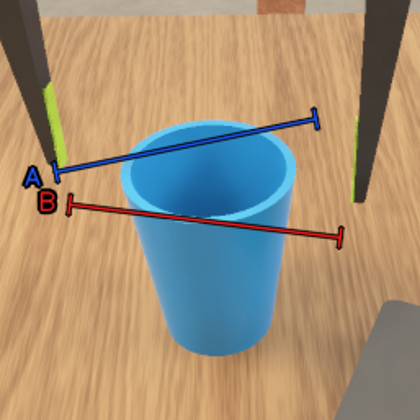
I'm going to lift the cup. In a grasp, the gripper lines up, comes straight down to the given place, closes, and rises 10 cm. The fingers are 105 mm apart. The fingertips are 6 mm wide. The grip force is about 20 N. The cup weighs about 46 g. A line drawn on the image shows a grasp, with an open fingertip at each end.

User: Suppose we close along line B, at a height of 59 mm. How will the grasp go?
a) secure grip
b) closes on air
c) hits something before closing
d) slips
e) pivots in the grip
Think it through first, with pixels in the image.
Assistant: Open fingertips: [69, 204] and [340, 237]
Way in: clear.
The fingers overlap it by 20 mm from their tips.
Width at the pads: 61 mm
Once gripped, the pads press on it about 10° from head-on.
Weight: about 46 g
Center of mass: [215, 250], 8 mm horizontally from the middle of where it's gripped
The pads can hold that.
Answer: a
